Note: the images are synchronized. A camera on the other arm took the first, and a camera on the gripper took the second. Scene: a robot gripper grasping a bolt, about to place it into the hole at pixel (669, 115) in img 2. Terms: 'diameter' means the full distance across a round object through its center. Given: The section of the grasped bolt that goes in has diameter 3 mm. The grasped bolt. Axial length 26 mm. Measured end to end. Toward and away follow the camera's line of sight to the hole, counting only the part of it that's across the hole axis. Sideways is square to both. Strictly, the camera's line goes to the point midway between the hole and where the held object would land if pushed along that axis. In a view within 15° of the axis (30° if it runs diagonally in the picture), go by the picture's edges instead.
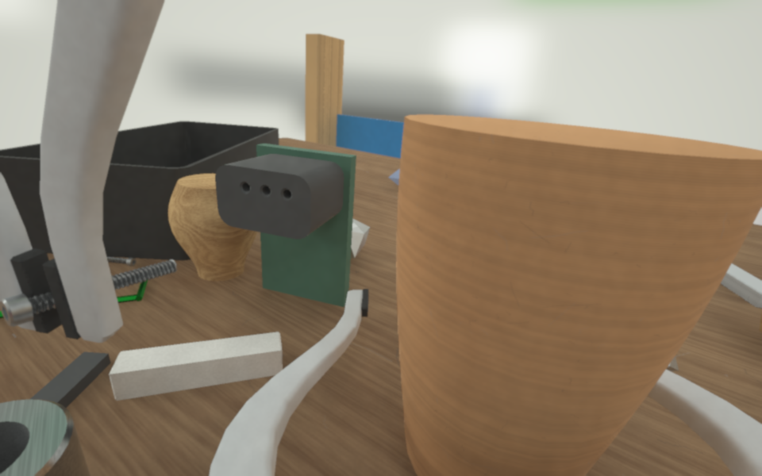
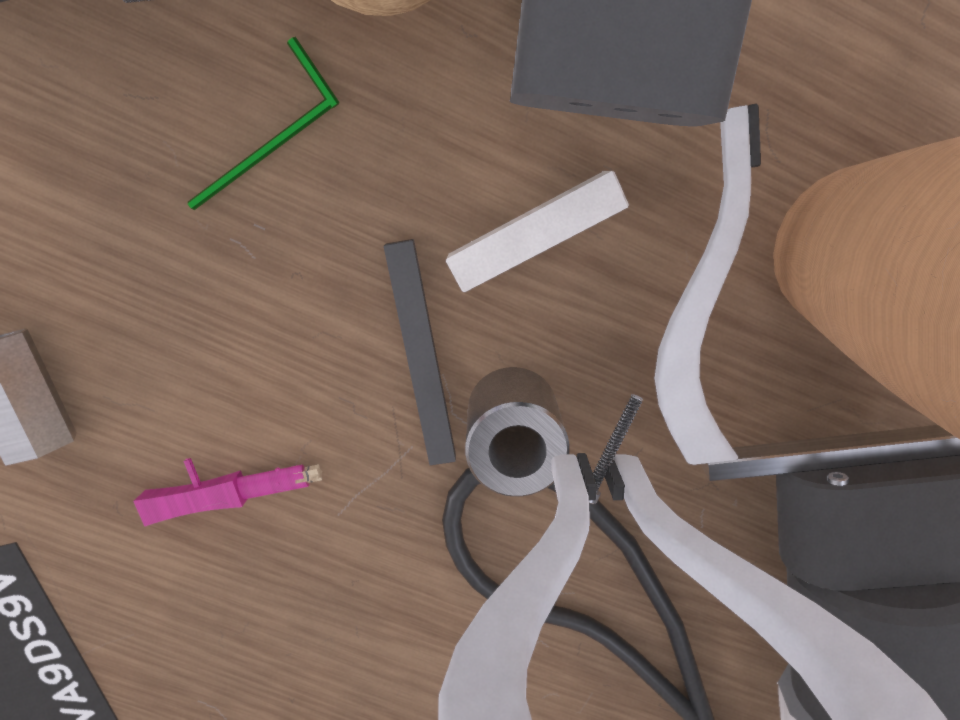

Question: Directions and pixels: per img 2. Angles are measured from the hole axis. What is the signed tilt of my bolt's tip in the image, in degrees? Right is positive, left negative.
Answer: 14.1°

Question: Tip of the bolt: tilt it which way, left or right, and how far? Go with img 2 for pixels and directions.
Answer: 14.1° to the left

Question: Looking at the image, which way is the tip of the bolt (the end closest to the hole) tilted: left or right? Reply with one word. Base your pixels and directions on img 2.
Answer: right

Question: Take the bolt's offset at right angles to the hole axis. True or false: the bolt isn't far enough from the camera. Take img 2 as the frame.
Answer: False

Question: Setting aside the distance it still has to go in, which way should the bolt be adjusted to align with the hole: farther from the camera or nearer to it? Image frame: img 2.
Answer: Nearer

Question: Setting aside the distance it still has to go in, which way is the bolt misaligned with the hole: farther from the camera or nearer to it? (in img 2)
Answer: Farther

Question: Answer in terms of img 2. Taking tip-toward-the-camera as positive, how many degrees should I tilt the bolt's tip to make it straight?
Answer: 8.3 degrees

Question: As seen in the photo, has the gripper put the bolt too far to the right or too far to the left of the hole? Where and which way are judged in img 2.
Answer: It has put it too far to the right.

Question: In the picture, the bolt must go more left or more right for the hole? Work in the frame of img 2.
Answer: More left

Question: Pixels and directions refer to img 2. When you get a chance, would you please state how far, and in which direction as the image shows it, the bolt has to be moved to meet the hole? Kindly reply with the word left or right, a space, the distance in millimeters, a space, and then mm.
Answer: left 4.7 mm
